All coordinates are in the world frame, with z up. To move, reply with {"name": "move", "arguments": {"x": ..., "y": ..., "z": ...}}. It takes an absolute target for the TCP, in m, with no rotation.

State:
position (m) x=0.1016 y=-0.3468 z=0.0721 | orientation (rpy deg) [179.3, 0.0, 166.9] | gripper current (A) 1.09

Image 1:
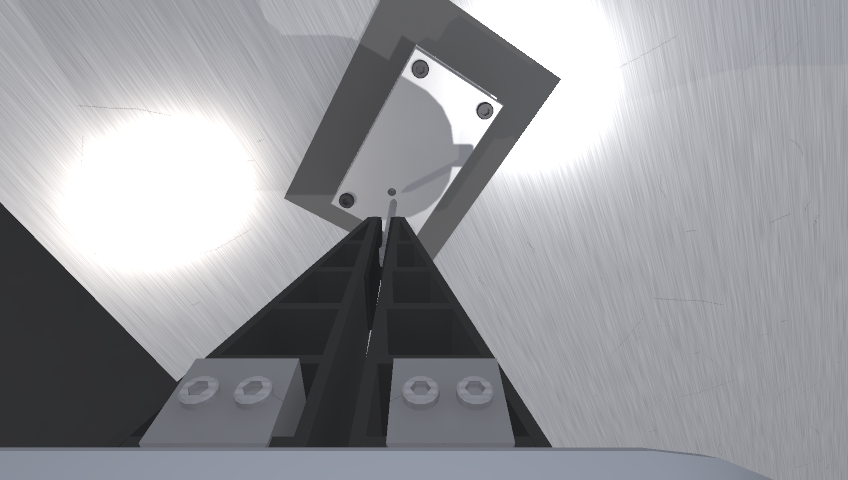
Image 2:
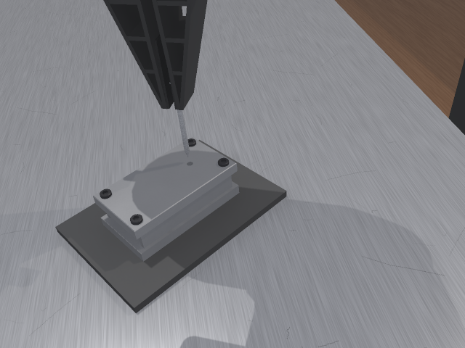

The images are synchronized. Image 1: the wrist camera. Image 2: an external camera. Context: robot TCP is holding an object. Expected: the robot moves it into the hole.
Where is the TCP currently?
x=0.1016 y=-0.3468 z=0.0721
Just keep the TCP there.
{"name": "move", "arguments": {"x": 0.1016, "y": -0.3468, "z": 0.0721}}
